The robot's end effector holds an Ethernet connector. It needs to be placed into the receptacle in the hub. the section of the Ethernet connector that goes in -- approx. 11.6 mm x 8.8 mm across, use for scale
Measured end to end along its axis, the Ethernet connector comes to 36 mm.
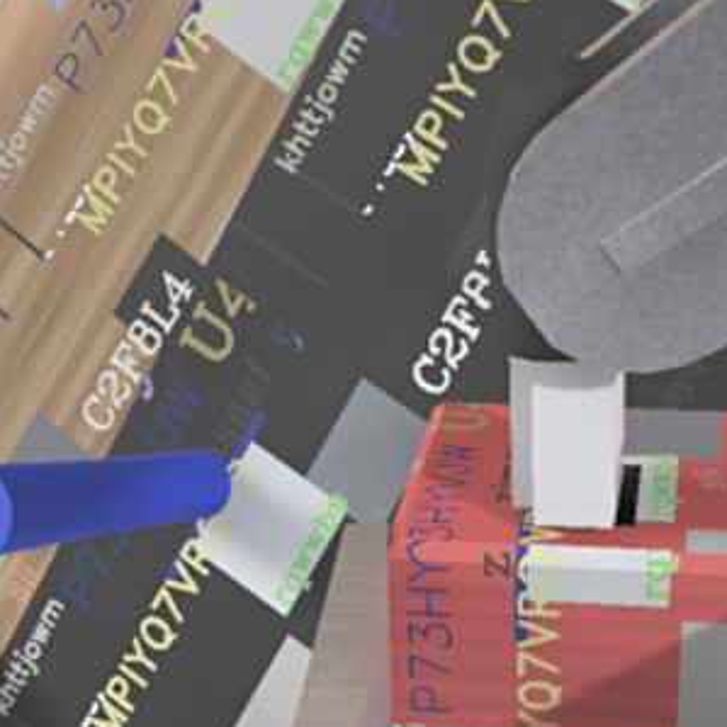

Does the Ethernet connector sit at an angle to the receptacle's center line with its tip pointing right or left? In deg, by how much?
Right, 1 degree
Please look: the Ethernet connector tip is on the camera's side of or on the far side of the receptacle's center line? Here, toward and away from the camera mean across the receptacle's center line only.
Camera's side
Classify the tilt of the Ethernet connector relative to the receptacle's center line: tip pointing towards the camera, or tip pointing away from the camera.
Towards
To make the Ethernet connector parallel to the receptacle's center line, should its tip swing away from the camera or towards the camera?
Away
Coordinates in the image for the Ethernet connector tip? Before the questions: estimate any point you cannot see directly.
(579,499)
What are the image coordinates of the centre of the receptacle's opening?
(598,493)
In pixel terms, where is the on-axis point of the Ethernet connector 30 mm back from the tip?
(579,153)
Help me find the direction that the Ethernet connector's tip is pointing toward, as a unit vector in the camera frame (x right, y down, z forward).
[0.05, 0.88, 0.47]
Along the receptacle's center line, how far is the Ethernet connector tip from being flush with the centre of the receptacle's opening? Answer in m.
0.0007 m
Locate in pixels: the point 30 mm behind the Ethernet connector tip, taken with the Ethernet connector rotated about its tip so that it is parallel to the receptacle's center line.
(584,158)
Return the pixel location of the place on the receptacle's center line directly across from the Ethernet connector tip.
(598,485)
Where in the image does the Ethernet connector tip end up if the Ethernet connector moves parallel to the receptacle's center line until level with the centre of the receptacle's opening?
(579,506)
